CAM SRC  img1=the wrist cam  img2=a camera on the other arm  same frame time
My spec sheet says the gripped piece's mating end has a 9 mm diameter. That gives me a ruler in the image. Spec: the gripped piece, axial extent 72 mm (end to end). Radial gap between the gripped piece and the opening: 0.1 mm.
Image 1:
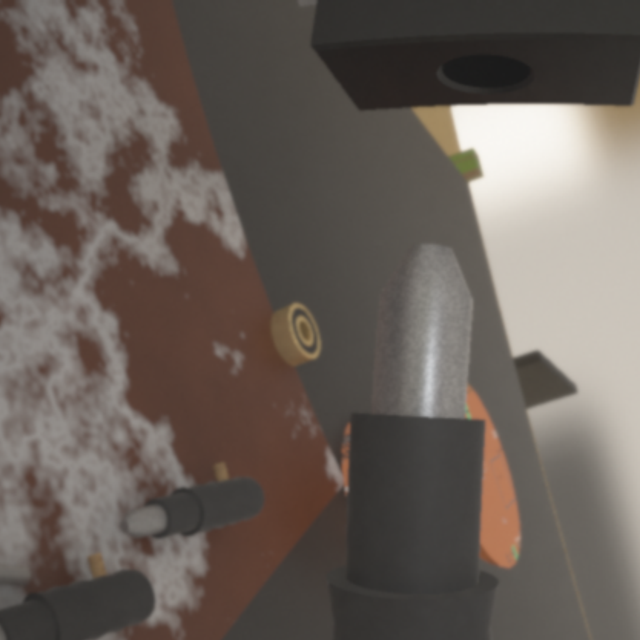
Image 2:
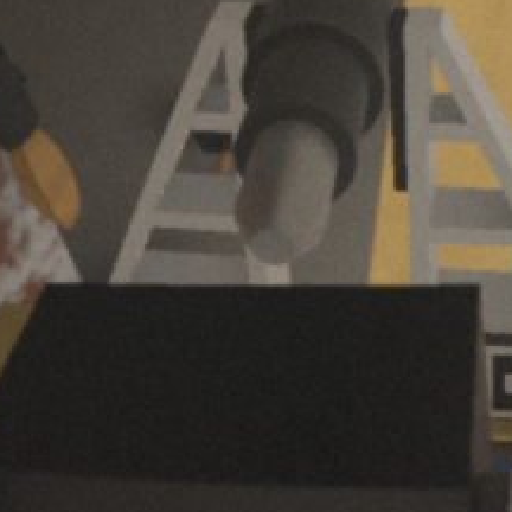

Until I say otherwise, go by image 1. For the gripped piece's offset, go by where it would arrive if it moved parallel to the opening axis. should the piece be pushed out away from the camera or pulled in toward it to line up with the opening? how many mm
pushed out away from the camera, 2.0 mm
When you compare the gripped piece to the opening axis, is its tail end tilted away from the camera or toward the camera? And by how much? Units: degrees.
1.6 degrees toward
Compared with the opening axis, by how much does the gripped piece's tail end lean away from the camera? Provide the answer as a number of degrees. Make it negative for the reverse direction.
-1.6
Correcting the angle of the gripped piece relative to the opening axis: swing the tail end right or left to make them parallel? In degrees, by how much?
3.2 degrees right
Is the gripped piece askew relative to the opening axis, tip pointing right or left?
Right
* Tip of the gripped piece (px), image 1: (430, 248)
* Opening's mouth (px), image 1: (485, 75)
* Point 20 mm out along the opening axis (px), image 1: (477, 258)
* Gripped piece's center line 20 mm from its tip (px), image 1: (416, 456)
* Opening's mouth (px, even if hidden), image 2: (275, 372)
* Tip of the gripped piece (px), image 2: (272, 247)
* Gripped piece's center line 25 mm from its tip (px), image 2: (305, 116)
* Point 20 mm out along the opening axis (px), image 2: (314, 219)
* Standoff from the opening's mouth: 19.4 mm
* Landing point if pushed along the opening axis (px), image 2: (229, 396)
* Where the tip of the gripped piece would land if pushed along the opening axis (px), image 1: (441, 65)
